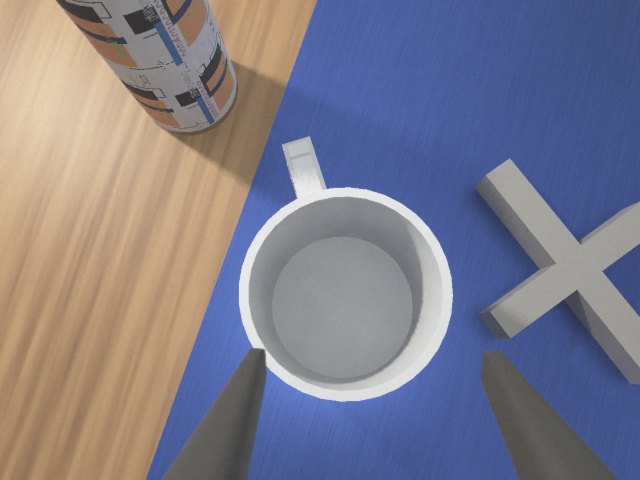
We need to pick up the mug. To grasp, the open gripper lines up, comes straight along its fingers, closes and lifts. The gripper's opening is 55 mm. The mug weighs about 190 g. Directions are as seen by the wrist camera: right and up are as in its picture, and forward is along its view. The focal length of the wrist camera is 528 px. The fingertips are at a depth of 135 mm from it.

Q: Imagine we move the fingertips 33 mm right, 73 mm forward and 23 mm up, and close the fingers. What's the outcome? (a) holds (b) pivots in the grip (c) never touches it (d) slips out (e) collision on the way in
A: a
